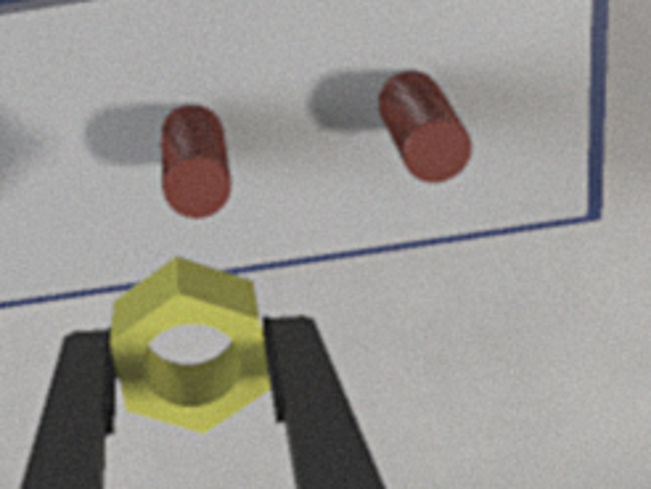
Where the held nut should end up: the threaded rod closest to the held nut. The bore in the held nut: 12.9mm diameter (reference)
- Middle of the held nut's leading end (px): (189, 324)
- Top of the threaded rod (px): (197, 189)
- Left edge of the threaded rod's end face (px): (163, 191)
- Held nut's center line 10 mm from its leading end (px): (191, 365)
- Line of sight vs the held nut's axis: 32.2°
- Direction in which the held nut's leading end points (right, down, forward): [-0.03, -0.48, 0.87]
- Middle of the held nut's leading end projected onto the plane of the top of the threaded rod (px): (181, 196)

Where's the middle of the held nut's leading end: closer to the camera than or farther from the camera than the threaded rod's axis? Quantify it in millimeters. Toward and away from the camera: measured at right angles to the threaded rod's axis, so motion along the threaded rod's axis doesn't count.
Farther, 1.0 mm

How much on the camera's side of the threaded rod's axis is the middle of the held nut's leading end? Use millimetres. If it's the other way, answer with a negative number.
-1.0

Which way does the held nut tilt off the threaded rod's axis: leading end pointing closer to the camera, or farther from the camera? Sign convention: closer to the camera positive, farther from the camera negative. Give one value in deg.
-0.3
